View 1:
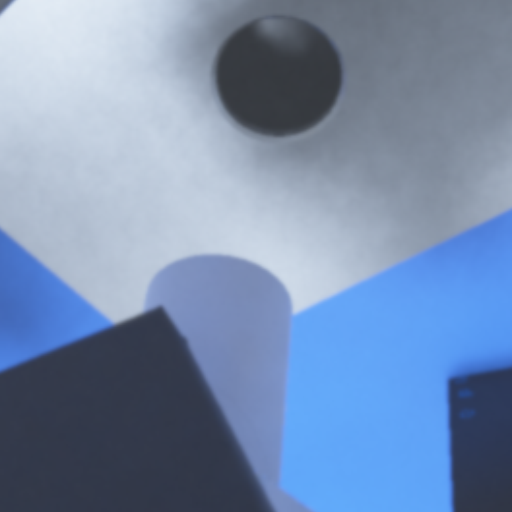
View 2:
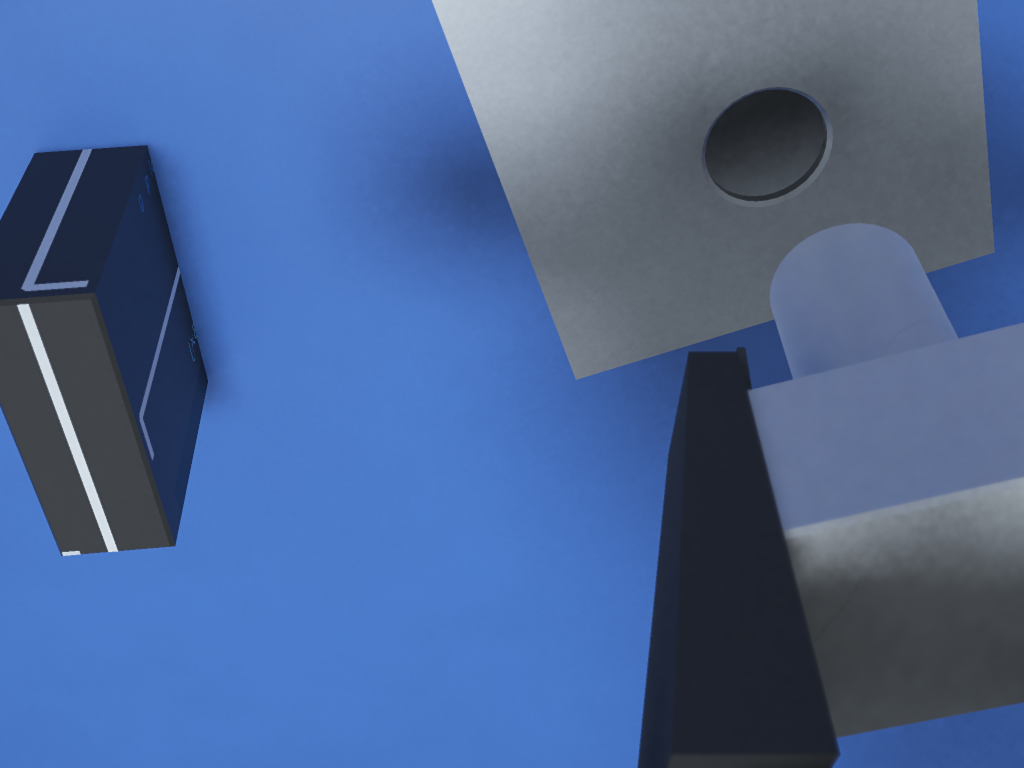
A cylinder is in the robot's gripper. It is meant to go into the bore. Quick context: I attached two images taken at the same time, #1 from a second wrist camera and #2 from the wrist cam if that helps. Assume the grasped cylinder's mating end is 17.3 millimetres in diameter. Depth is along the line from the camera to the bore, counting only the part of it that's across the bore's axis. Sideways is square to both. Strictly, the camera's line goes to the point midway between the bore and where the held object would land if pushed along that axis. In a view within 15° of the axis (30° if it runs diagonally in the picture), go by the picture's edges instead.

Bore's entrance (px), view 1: (277, 83)
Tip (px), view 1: (218, 307)
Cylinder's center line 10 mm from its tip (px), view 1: (209, 374)
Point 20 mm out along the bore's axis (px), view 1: (263, 168)
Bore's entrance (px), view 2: (767, 149)
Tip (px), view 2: (844, 287)
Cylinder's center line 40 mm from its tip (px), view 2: (945, 538)
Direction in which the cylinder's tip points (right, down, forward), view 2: [-0.01, -0.63, 0.78]
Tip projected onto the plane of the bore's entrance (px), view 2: (756, 124)
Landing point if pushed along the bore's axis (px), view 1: (255, 104)
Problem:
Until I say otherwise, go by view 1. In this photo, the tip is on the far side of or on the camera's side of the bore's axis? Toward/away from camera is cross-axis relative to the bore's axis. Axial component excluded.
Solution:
Far side
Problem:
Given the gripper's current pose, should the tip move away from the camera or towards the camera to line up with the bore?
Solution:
Towards
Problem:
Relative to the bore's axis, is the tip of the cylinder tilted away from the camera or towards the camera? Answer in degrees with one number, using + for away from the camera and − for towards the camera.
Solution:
-4
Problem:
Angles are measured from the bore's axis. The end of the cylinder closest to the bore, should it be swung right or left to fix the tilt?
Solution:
It should be swung right.
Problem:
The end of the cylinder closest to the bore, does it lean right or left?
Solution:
It leans left.
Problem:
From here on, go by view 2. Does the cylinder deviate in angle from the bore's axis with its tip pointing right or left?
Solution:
Right
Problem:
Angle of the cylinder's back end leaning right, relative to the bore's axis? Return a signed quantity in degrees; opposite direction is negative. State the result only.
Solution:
-4
